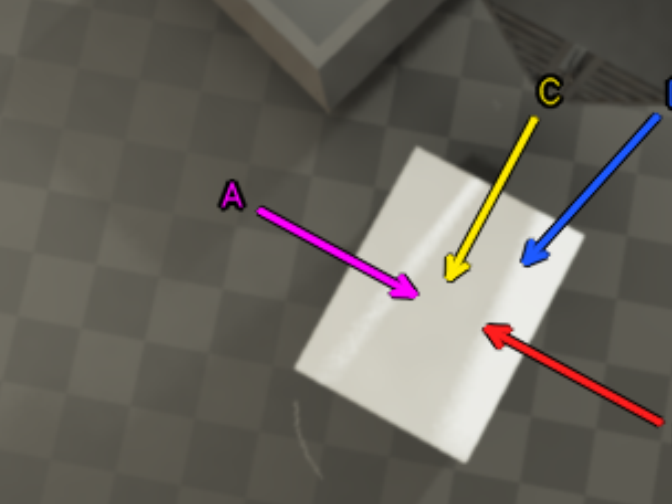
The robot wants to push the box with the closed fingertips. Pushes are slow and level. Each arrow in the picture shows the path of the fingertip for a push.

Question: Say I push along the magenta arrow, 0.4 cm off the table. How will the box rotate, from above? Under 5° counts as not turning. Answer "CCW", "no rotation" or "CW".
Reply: no rotation

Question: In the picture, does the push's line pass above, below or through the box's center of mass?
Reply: Through it

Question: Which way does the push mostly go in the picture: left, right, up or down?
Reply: right
